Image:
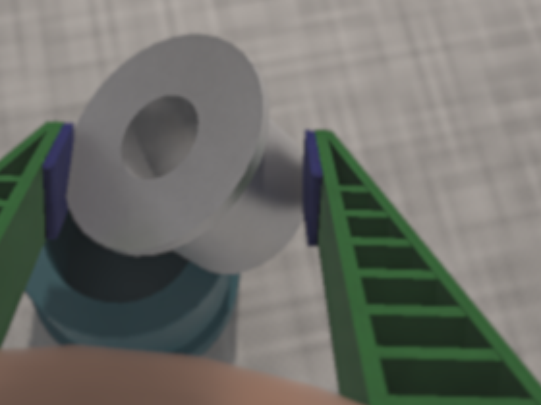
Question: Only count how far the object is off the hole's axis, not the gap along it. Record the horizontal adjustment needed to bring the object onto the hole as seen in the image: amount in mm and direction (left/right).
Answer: 20.2 mm left
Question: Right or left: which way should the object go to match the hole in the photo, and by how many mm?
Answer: Left, 20.2 mm
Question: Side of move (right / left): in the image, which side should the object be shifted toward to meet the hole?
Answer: Left
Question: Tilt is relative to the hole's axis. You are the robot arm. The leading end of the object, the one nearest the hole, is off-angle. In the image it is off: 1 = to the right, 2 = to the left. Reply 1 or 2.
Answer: 1
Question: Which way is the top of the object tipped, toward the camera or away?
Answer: away
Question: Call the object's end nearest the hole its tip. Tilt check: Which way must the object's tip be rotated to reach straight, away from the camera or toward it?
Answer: The tip must be rotated 14.5° away from the camera.
